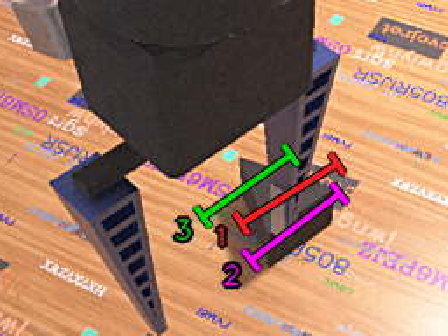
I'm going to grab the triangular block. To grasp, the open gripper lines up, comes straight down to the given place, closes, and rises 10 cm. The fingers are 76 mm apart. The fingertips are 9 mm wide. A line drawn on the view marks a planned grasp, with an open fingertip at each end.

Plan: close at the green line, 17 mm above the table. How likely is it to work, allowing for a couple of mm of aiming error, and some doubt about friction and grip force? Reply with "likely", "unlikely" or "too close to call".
likely
